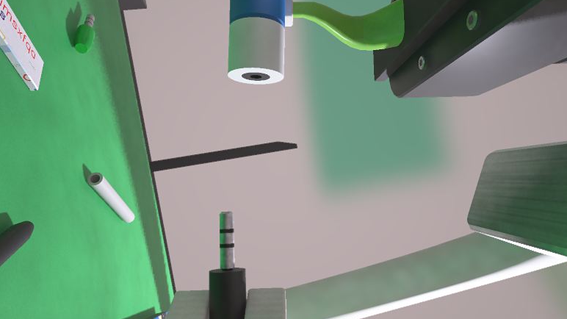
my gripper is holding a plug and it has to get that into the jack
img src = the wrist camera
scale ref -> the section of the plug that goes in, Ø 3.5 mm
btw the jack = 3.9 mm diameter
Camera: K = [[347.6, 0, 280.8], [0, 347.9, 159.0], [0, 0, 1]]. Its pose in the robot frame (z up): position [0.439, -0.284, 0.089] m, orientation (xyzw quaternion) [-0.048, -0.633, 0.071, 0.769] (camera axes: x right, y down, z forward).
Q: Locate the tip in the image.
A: (226, 211)

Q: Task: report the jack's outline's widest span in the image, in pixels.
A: 12

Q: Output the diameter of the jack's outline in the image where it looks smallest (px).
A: 4

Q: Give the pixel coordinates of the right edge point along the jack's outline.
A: (262, 76)

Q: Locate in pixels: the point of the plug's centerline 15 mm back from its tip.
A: (227, 274)

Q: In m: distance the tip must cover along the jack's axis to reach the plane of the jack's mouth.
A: 0.040 m

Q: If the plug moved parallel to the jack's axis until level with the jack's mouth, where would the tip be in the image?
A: (231, 53)

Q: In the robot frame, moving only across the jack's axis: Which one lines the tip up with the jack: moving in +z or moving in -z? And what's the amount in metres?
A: 0.008 m +z

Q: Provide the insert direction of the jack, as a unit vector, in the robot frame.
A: [0.00, -0.98, 0.20]

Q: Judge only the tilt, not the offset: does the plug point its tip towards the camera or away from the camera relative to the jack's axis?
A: away

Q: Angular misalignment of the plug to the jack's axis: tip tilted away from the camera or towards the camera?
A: away

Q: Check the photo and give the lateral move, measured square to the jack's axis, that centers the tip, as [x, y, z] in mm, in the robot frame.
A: [-19.1, 1.7, 8.4]

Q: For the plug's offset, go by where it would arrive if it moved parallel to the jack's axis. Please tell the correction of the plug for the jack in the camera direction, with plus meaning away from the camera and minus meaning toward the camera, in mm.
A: +20 mm

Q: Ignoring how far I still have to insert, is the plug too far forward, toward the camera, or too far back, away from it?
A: It's too far forward.

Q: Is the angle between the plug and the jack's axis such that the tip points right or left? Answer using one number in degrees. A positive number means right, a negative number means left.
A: -3.0

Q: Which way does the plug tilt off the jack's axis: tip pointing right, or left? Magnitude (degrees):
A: 3.0° left

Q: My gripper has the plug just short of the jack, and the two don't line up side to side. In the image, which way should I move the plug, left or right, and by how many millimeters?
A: Right, 7 mm

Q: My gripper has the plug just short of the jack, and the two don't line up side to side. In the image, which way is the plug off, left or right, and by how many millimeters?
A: Left, 7 mm
